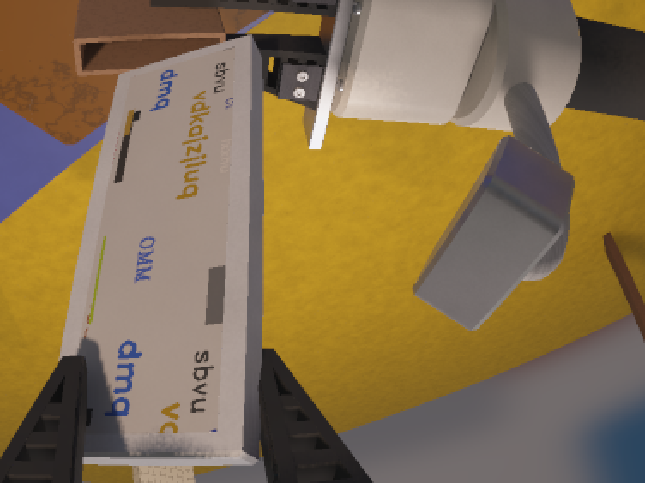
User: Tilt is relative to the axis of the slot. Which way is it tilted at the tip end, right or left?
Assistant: right
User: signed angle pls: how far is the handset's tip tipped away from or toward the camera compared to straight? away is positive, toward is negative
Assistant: -7°
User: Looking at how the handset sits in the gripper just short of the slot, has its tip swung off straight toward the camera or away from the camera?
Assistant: Its tip has swung 7° toward the camera.
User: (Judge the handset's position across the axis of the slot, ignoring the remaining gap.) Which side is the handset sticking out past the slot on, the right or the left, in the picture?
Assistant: right
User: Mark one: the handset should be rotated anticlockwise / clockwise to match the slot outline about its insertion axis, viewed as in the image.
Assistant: clockwise
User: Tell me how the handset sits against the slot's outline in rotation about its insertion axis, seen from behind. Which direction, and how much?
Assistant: Counterclockwise, 26 degrees
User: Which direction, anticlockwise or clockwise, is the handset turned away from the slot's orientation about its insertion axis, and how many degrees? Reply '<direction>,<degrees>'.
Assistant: anticlockwise,26
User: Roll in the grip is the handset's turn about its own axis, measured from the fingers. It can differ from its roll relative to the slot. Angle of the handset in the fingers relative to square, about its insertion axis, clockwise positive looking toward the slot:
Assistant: -26°
